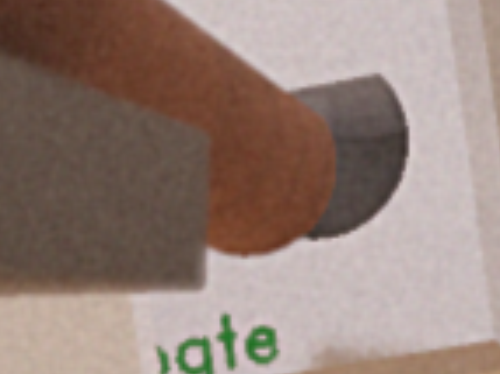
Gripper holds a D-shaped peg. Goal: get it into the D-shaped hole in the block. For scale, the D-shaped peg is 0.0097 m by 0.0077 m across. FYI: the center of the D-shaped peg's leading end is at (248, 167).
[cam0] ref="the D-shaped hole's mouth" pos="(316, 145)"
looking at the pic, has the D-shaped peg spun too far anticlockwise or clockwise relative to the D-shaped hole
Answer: clockwise
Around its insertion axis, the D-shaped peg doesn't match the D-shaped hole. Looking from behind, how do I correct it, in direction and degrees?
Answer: Counter-clockwise by 12°
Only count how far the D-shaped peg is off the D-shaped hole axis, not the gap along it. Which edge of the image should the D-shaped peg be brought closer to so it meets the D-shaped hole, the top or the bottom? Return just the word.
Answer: top
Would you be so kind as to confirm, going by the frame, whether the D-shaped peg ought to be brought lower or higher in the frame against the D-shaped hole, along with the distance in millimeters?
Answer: Higher, 3.0 mm
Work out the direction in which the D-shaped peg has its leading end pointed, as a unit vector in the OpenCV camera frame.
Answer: [0.19, 0.00, 0.98]
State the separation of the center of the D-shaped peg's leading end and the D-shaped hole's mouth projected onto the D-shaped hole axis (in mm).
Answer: 9.9
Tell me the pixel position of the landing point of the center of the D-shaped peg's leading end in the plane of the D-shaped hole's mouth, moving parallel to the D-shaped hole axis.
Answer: (298, 197)
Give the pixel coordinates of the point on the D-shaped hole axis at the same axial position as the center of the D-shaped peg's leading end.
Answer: (267, 111)
